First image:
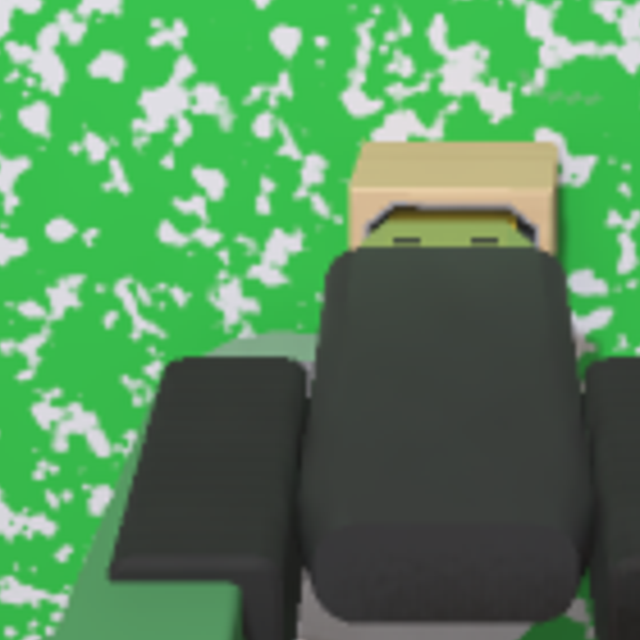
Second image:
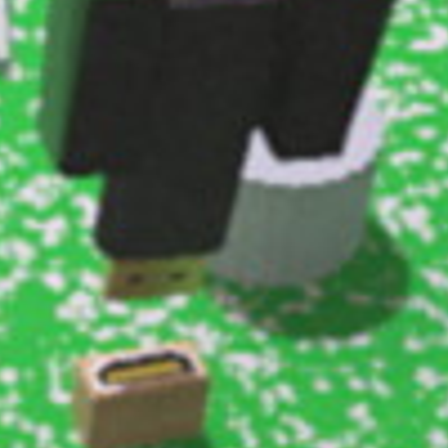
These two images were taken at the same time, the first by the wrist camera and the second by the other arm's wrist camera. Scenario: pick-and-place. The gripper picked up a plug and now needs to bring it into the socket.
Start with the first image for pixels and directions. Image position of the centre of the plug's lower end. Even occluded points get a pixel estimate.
[445, 246]
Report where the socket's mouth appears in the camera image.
[451, 234]
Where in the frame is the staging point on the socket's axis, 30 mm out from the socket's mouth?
[418, 389]
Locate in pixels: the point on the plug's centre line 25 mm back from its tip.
[445, 383]
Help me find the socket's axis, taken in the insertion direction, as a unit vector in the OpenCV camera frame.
[0.08, -0.30, 0.95]
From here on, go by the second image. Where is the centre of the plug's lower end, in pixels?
[146, 289]
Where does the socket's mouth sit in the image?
[143, 367]
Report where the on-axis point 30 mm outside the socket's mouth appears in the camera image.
[164, 211]
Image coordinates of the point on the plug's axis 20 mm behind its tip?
[172, 180]
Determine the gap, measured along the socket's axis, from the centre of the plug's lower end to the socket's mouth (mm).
11.8
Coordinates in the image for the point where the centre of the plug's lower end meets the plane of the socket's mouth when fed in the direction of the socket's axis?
[139, 348]
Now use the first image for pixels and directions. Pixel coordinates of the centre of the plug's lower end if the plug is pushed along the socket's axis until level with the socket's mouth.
[457, 193]
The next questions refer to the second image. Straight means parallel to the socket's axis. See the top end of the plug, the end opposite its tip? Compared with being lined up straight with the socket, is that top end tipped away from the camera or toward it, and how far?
Away from the camera, 2 degrees.
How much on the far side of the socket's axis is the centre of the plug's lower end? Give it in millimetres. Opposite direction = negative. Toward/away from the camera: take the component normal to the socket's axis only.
3.8
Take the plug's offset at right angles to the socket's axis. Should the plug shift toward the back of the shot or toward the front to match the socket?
Toward the front
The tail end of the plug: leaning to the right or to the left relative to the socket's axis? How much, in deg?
4° right
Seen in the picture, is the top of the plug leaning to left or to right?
right
